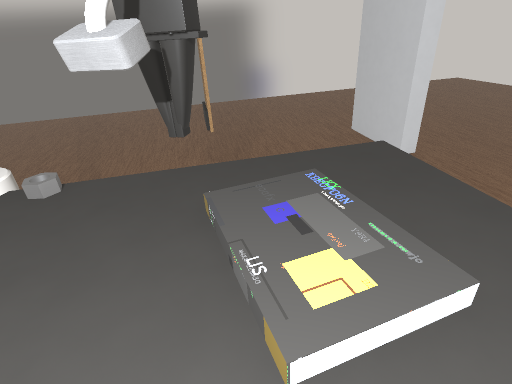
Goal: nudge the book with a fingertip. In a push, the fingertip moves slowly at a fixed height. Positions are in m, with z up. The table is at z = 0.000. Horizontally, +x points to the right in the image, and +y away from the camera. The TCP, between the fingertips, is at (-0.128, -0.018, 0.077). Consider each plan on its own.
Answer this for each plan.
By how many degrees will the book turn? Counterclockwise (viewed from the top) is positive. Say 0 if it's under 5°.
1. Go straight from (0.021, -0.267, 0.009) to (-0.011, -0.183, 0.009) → -12
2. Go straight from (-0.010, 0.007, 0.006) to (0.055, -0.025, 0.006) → -16
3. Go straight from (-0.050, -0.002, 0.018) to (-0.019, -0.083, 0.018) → 0
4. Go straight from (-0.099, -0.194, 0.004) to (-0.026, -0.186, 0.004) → 16
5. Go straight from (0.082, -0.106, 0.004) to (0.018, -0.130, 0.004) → 0
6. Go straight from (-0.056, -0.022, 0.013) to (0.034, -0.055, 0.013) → -27
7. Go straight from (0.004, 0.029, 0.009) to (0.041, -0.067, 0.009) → -18
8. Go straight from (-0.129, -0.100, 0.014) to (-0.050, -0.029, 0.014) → -27
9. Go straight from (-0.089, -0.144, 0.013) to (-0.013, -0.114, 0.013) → -21
